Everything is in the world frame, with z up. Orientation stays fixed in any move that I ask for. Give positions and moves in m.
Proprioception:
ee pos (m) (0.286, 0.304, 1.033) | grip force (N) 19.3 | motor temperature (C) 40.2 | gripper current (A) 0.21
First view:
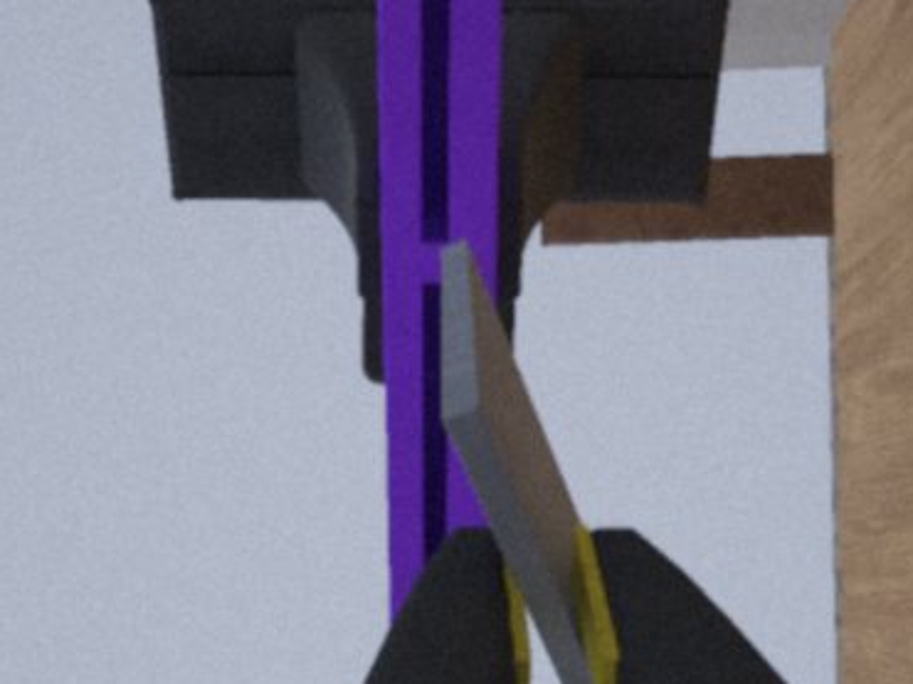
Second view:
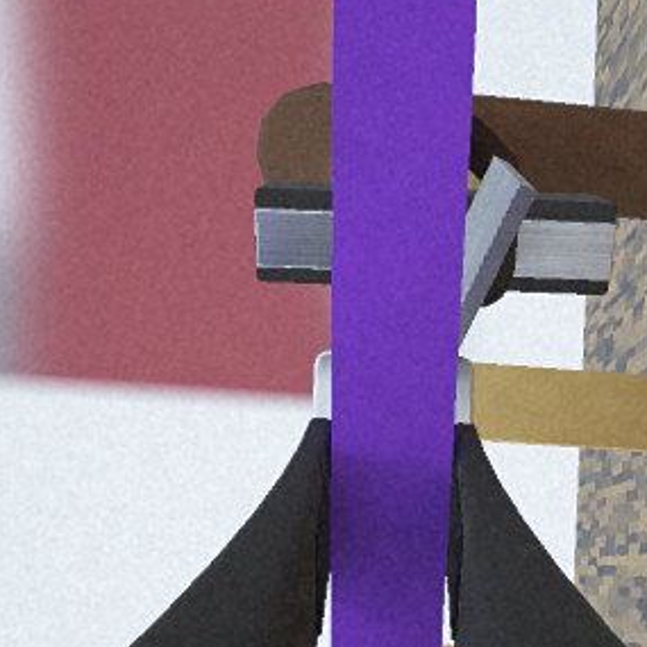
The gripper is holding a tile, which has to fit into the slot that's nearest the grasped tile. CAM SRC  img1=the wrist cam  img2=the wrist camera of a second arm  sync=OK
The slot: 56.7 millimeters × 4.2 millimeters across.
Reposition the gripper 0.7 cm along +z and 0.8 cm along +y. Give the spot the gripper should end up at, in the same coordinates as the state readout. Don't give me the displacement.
(0.286, 0.312, 1.040)
